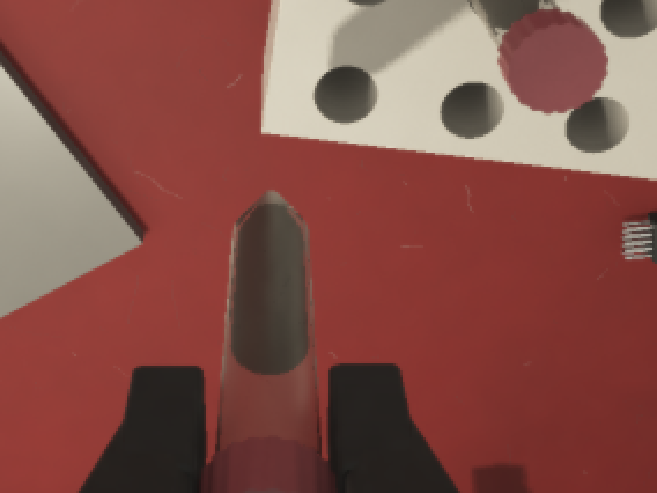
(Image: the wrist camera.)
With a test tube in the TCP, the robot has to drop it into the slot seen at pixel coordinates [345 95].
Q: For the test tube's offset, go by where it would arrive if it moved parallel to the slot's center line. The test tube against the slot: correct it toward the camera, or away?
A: toward the camera

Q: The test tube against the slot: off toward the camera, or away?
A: away

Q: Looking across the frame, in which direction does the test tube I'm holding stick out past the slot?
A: To the left.
